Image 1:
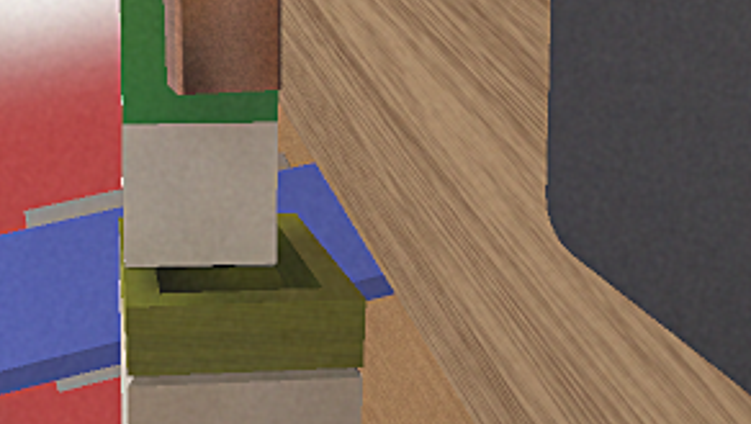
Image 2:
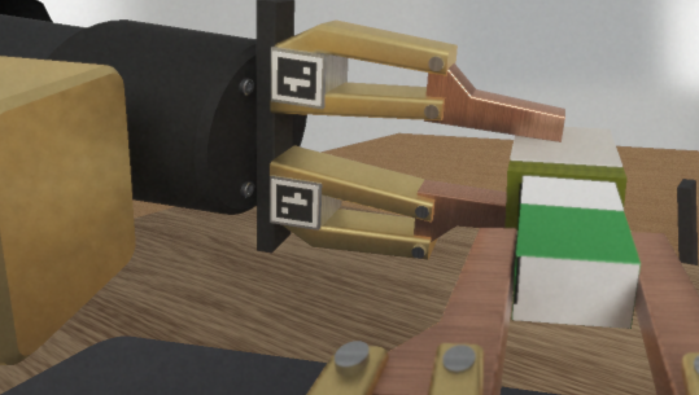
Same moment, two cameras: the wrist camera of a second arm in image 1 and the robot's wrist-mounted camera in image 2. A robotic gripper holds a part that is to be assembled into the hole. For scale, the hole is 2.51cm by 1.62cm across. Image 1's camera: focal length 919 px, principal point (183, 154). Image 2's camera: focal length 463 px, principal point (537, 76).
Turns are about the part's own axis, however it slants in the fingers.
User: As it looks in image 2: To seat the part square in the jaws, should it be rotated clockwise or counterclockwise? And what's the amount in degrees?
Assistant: counterclockwise, 3 deg

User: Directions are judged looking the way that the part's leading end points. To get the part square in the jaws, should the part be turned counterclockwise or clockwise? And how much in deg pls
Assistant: counterclockwise, 3 deg

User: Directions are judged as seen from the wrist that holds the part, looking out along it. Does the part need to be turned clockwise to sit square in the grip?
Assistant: no

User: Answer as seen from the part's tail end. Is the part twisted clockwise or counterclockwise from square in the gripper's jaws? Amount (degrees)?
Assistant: clockwise, 3 deg

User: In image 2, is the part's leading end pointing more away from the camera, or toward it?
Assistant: away
